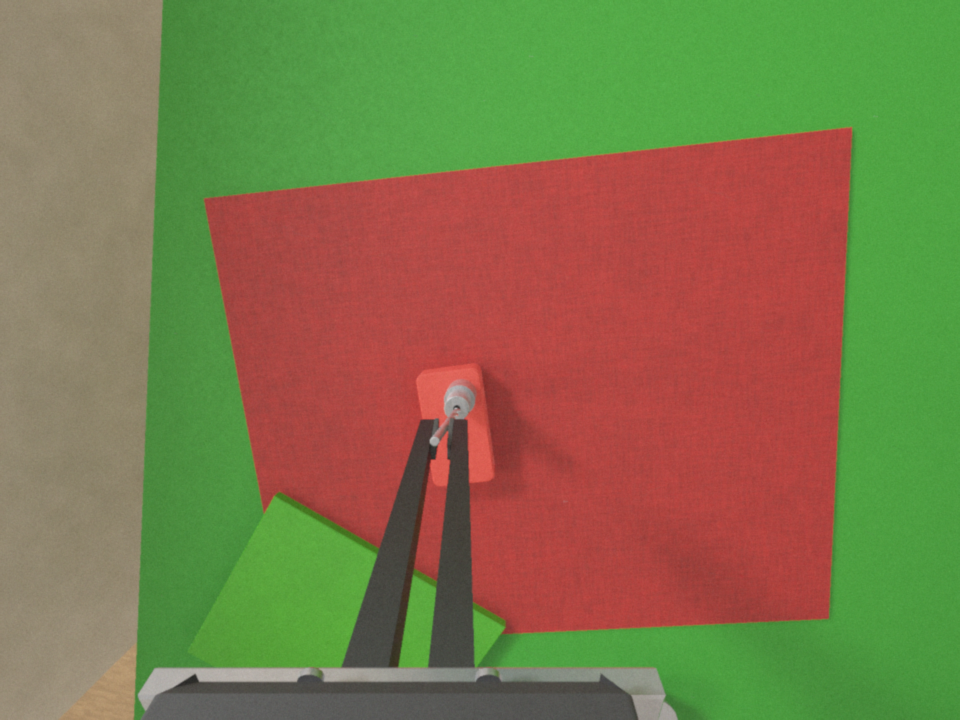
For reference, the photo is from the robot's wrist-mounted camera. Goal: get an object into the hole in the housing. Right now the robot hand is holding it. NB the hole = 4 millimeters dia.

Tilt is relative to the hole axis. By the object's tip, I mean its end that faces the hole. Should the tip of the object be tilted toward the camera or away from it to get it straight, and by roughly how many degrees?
Toward the camera, 4°
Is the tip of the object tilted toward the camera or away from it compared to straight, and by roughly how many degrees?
Away from the camera, 4°
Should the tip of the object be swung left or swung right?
It should be swung left.
